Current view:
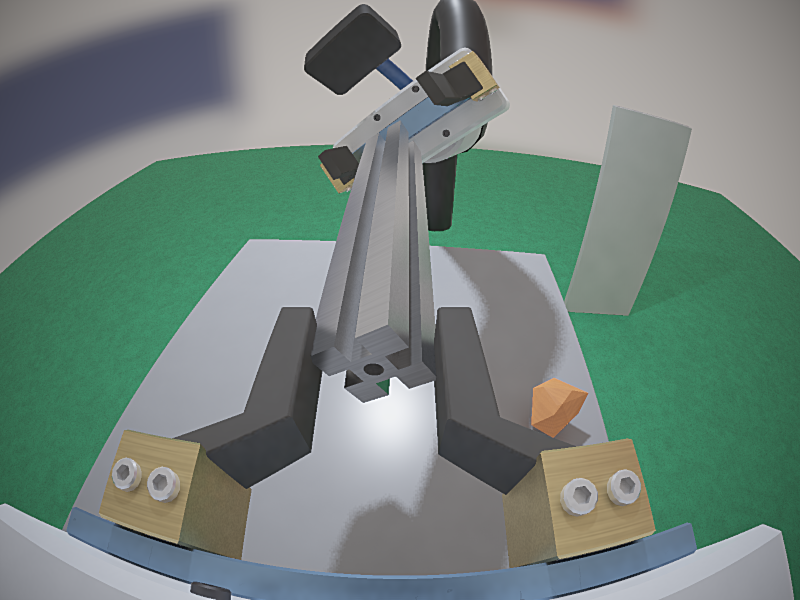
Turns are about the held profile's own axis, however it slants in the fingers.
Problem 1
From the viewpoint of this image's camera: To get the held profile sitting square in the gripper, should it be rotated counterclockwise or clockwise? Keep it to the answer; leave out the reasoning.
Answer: Clockwise
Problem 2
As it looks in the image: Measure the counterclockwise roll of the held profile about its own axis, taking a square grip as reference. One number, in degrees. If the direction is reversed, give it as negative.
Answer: +31.6
